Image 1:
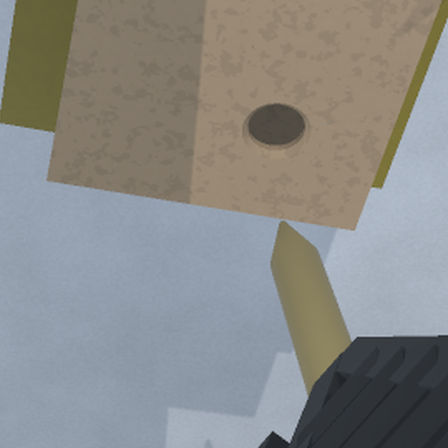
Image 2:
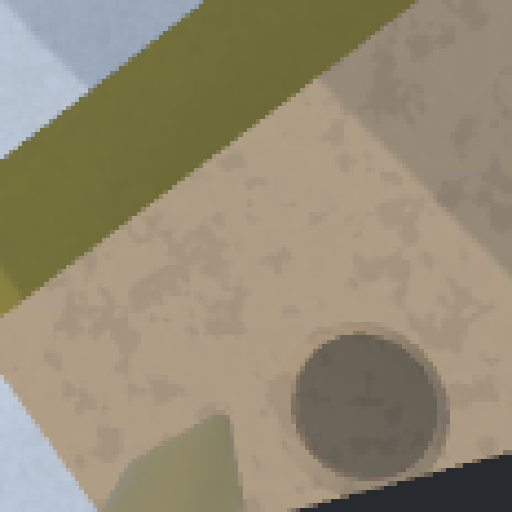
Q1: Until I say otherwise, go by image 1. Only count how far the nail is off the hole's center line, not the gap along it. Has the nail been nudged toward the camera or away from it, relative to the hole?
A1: Away from it
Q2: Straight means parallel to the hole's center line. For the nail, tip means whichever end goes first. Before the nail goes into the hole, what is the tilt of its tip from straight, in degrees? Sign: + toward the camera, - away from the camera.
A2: -11°
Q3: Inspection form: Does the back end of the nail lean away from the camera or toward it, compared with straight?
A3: The back end leans 11° toward the camera.
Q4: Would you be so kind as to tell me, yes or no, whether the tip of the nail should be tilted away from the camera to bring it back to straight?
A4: No
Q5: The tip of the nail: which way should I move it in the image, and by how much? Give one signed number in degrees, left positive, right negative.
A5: -8°
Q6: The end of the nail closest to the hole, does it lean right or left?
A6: It leans left.
